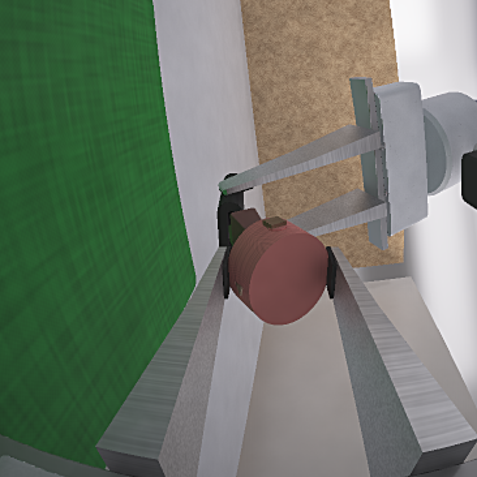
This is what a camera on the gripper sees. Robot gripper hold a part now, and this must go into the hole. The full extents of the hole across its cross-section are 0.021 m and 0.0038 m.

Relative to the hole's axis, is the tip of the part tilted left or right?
Left
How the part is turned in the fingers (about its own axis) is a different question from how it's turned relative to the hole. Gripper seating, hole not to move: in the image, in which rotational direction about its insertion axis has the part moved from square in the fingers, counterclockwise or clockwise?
Counterclockwise
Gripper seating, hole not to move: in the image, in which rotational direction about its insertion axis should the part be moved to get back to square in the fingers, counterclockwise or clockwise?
Clockwise
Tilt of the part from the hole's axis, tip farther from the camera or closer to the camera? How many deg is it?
6° farther
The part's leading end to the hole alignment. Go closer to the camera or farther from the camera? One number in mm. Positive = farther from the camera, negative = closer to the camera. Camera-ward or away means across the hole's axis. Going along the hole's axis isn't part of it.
5.0
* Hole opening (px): [231, 229]
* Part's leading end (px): [230, 233]
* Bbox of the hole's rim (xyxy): [227, 212, 236, 245]
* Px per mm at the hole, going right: 1.8
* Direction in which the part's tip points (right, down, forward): [-0.50, -0.17, 0.85]
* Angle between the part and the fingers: 30°
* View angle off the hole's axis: 25°
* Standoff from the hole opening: 16.0 mm
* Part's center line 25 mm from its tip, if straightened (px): [228, 257]
